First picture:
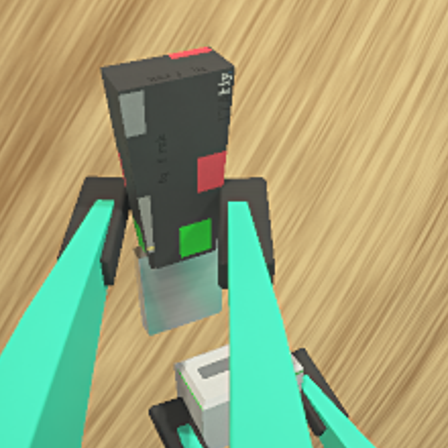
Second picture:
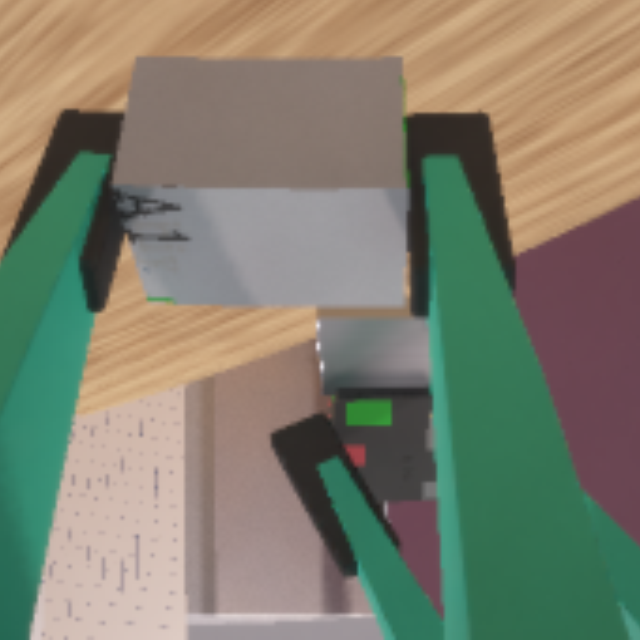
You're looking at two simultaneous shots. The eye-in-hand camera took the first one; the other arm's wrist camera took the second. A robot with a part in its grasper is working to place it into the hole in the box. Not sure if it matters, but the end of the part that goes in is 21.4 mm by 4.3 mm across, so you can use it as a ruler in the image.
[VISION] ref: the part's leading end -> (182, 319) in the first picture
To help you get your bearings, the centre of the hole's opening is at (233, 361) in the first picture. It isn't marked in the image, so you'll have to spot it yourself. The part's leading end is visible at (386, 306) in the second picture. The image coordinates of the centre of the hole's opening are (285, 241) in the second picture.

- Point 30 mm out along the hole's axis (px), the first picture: (234, 293)
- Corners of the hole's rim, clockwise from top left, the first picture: (196, 368), (262, 343), (270, 353), (203, 379)
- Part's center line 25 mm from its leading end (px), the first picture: (178, 251)
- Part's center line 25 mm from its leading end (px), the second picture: (385, 376)
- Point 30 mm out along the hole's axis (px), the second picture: (297, 342)
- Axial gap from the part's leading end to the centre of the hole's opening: 23.4 mm
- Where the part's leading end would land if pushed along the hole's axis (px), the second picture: (387, 223)
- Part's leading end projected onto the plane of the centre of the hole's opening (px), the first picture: (186, 370)
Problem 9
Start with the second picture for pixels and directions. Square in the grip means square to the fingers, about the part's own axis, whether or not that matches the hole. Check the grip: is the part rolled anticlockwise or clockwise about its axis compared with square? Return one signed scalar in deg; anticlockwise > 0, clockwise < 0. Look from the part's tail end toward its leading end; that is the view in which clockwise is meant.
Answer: 26.6
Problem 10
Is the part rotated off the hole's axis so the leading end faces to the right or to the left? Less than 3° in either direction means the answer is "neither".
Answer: neither
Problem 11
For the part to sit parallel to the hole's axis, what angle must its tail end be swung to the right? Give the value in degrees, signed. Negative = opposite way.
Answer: 0.0
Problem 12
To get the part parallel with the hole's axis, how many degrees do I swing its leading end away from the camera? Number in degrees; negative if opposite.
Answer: 0.0
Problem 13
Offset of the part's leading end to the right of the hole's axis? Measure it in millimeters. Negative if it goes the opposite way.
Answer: 13.8
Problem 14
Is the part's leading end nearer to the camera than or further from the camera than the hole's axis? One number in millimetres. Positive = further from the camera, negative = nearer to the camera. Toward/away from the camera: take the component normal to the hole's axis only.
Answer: 2.2
